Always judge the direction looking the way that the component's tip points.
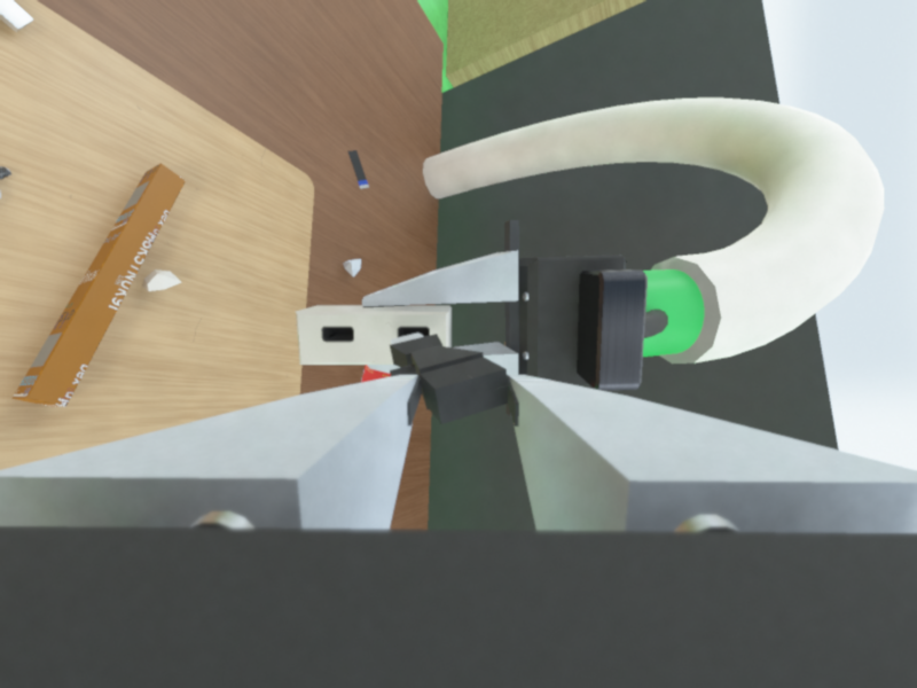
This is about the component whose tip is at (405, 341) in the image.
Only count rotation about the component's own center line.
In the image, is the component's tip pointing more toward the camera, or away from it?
away
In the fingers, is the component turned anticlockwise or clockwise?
anticlockwise
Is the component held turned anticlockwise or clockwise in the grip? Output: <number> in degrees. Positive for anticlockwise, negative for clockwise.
10
